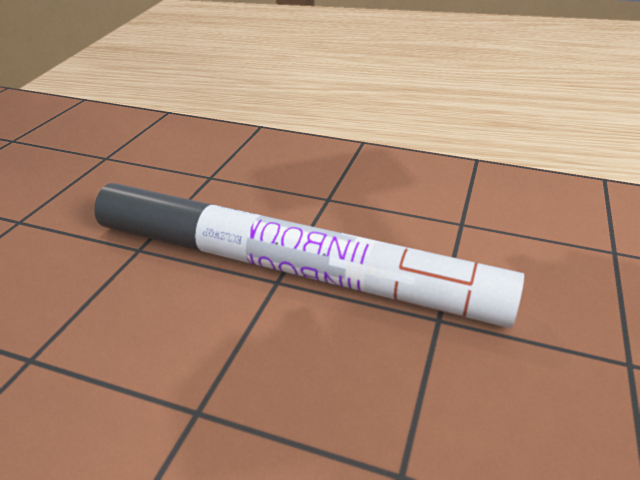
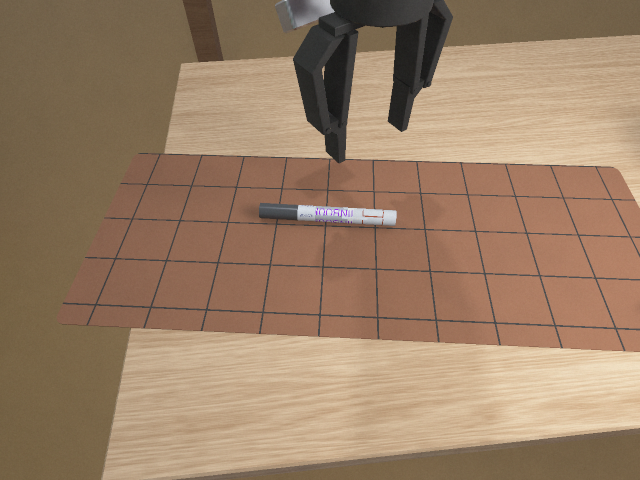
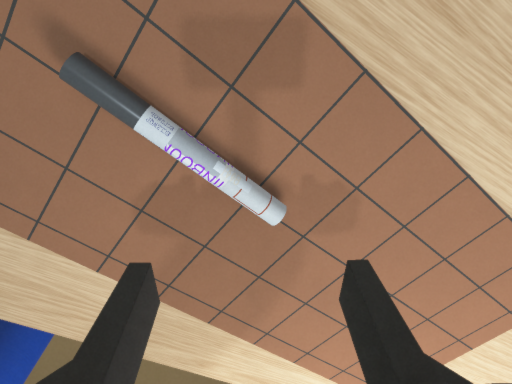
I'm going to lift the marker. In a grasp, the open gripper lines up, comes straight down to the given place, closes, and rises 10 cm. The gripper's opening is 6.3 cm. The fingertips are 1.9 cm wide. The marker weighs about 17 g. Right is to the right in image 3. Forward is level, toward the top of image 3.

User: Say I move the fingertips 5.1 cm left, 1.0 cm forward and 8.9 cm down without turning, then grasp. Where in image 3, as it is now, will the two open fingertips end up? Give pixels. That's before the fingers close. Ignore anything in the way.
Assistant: (106, 154) and (215, 154)

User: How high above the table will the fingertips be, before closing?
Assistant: 0.7 cm

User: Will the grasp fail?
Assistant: Yes

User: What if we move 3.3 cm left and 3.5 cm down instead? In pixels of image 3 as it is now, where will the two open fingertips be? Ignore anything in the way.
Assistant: (103, 223) and (246, 222)

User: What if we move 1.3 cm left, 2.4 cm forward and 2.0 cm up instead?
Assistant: (61, 276) and (327, 272)

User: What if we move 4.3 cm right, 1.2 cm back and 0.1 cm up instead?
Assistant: (281, 308) and (456, 305)
